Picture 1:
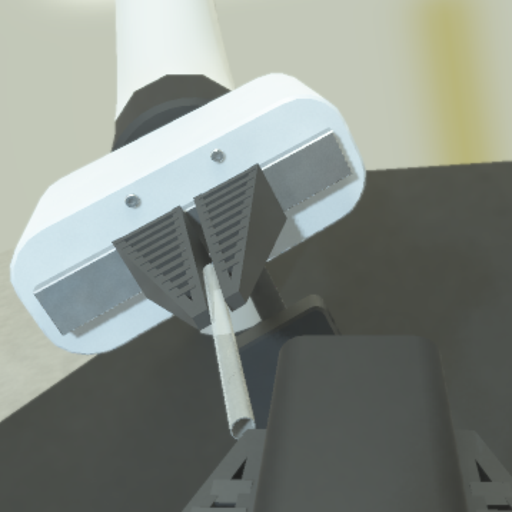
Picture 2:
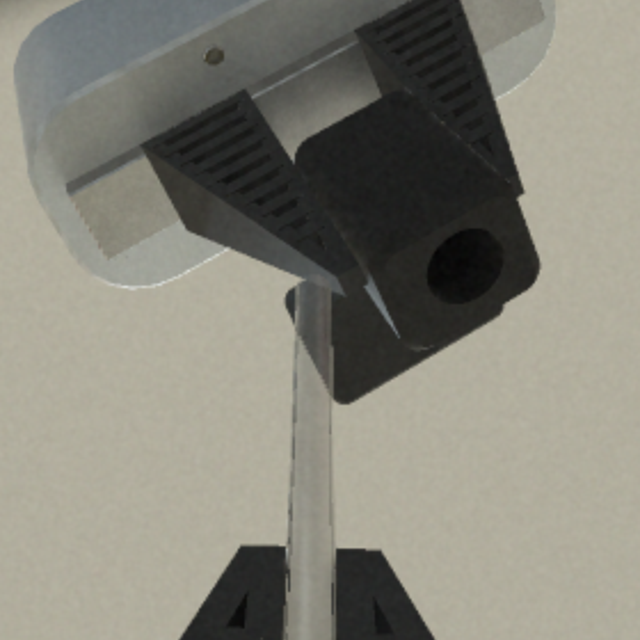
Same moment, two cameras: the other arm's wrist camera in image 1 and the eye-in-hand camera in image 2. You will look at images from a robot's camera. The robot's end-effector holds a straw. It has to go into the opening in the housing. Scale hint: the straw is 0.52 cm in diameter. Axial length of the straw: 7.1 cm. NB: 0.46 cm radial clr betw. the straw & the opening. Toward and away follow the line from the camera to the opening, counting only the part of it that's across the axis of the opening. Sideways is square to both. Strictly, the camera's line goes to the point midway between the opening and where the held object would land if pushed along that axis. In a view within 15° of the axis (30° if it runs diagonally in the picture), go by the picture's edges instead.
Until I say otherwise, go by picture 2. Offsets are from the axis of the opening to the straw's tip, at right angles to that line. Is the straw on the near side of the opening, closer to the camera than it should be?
Yes
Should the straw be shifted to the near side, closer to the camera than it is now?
No
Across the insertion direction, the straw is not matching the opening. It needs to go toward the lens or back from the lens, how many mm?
Back from the lens, 22.6 mm.
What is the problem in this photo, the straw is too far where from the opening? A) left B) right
A
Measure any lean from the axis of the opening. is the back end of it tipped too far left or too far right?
left
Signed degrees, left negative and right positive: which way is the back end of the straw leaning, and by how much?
-17°
